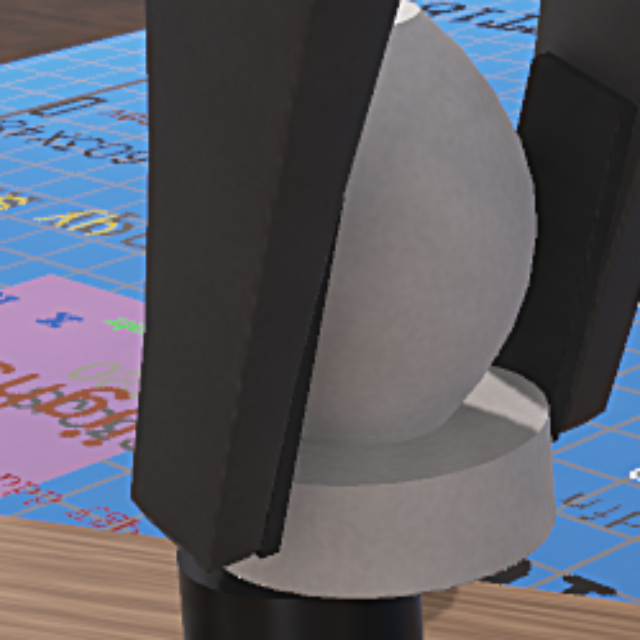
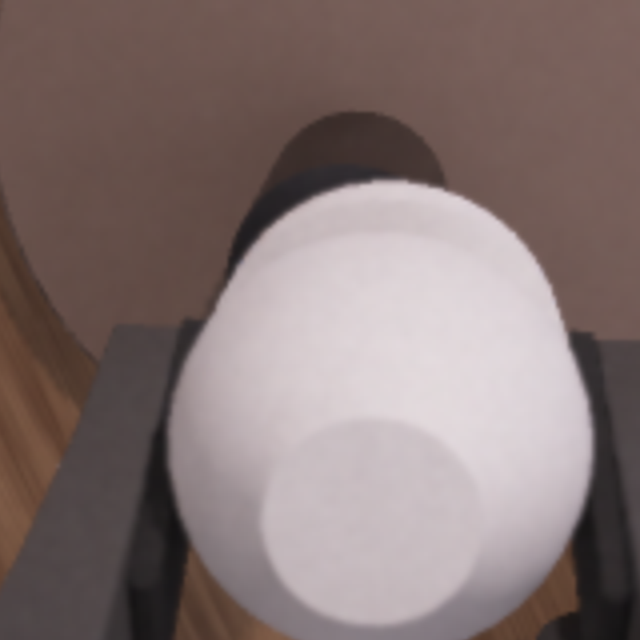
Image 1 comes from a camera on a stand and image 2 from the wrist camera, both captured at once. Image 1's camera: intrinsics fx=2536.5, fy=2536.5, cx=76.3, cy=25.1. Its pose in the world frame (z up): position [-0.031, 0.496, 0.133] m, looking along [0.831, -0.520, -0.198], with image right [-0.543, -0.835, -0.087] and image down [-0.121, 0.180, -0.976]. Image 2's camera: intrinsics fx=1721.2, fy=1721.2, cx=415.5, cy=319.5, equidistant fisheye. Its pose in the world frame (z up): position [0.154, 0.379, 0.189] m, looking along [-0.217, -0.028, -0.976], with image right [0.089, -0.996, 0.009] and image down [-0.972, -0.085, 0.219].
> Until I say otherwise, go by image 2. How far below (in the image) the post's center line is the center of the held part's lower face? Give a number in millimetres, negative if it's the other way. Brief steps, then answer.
Leading end at [389, 353], post at [344, 281]
Gap along the axis ≈ 2.5 mm
Pushed straight on, it lands at [389, 346]
Its miss has a component of 65.4 px toward the bottom of the picture
Scale that way ≈ 11.7 px/mm
Offset = 65.4 / 11.7 = 5.6 mm
Answer: 5.6
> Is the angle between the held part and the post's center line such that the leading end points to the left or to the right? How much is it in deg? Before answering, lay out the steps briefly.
Leading end at [389, 353]
30 mm back along its center line: [378, 462]
If it were straight, that would be at [386, 462]
The difference has a component of 7.8 px to the left
At about 15.25 px/mm, that's 7.8 / 15.25 = 0.5 mm
Its tail end leans asin(0.5 / 30) = 1° that way, so its leading end points to the right
Answer: right, 1°
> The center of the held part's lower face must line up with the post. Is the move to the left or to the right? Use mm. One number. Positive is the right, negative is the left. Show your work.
Leading end at [389, 353], post at [344, 281]
Gap along the axis ≈ 2.5 mm
Pushed straight on, it lands at [389, 346]
Its miss has a component of 44.8 px to the right
Scale that way ≈ 11.97 px/mm
Offset = 44.8 / 11.97 = 3.7 mm
Answer: -3.7
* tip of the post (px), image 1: [296, 548]
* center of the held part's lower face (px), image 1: [375, 522]
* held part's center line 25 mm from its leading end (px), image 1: [351, 225]
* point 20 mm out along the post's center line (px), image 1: [279, 314]
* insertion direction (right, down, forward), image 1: [0.09, 0.98, 0.20]
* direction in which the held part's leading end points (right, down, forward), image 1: [0.10, 0.97, 0.21]
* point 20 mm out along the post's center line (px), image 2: [335, 336]
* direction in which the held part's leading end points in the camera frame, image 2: [0.01, -0.22, 0.98]
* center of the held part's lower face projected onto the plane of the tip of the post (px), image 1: [377, 551]
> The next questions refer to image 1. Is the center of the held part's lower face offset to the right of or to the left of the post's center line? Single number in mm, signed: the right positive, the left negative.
6.5
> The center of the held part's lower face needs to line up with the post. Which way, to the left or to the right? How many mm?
left, 6.5 mm
